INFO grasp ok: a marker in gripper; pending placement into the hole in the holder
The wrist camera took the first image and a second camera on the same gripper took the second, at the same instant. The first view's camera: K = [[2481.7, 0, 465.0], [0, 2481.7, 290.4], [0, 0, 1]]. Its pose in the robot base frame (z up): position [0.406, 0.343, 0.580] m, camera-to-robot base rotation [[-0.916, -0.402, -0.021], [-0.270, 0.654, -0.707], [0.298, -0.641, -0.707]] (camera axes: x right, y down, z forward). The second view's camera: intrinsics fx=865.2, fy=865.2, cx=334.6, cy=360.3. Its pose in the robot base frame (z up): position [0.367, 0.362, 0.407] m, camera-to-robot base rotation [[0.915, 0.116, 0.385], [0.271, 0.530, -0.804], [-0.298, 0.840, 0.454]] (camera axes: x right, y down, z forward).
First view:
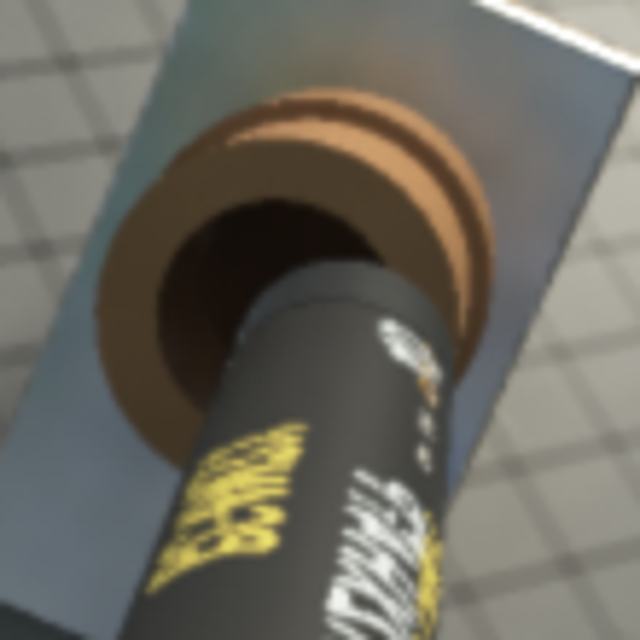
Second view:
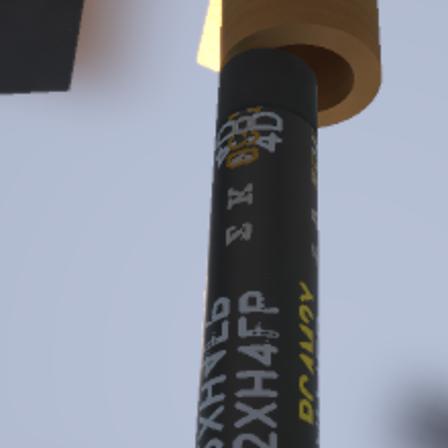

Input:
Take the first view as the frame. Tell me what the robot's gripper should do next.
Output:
Tilt the marker's tail end 7° toward the top of the picture, pivoting on its leading end. Move the marker 5.5 mm to the left and 3.1 mm toward the top of the picture. Then slide it straight in.
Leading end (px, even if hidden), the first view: (345, 364)
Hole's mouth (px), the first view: (277, 320)
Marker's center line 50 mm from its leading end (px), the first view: (293, 592)
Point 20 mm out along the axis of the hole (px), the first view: (248, 355)
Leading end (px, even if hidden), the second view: (268, 81)
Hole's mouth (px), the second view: (300, 81)
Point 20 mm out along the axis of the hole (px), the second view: (302, 178)
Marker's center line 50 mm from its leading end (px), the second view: (260, 333)
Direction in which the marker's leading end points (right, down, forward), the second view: [-0.01, -0.89, 0.46]
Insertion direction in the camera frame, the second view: [-0.03, -0.94, 0.35]
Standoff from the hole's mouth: 2.5 mm
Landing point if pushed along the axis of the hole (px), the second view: (268, 70)
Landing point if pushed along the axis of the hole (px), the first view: (347, 359)
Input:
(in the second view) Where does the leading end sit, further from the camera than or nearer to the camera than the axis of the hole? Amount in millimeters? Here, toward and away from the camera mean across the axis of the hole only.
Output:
Nearer, 2.9 mm
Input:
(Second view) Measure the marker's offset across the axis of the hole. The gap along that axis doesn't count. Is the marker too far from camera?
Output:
No
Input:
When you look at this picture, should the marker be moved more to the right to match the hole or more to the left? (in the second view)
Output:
right
